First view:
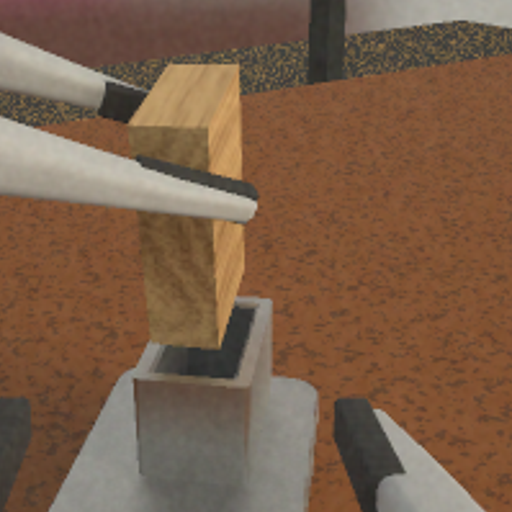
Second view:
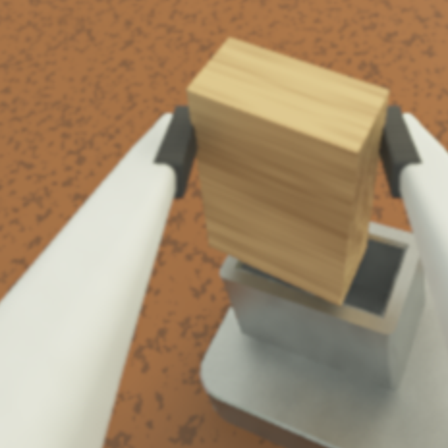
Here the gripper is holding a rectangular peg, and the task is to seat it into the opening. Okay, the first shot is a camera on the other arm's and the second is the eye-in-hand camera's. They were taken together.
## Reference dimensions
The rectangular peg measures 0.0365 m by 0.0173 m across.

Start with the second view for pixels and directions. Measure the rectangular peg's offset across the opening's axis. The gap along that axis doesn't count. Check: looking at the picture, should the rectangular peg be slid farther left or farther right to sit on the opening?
Farther right
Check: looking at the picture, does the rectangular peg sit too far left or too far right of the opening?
Too far left
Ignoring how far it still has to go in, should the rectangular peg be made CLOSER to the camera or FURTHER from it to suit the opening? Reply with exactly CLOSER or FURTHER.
CLOSER
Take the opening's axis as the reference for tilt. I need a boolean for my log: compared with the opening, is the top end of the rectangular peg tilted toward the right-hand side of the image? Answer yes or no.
yes
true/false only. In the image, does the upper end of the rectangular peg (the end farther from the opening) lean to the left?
false
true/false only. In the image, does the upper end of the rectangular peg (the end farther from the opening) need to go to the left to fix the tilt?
true
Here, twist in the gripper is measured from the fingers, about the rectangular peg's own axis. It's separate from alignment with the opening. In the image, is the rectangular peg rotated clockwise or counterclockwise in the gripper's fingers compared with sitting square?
clockwise
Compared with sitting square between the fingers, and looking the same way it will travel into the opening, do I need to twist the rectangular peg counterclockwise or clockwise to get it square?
counterclockwise
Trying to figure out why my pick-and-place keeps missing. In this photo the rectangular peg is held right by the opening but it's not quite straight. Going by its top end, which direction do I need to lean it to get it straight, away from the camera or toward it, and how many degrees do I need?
Away from the camera, 5°
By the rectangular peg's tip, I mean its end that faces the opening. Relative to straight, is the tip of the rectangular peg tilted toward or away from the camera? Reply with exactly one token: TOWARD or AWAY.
AWAY
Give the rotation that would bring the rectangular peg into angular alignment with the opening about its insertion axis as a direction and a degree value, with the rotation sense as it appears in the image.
anticlockwise 2 deg
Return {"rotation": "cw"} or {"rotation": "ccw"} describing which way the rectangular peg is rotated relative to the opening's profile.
{"rotation": "cw"}
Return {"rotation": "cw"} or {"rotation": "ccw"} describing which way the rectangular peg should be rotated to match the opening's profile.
{"rotation": "ccw"}
